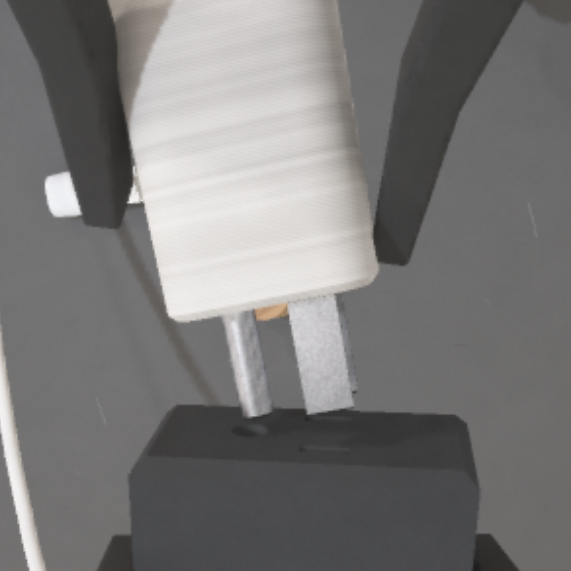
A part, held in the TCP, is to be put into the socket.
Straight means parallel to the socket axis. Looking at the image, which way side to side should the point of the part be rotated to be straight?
Left
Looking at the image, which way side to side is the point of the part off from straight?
Right
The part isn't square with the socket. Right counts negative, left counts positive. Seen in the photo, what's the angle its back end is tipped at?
11°
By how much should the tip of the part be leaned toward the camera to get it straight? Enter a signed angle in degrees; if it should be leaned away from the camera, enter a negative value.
-9°
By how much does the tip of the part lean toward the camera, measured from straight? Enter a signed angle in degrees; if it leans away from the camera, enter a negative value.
9°
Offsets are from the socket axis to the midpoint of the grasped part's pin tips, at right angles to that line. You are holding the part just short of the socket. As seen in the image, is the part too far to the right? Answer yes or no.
Yes
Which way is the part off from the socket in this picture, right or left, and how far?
Right, 1.1 mm
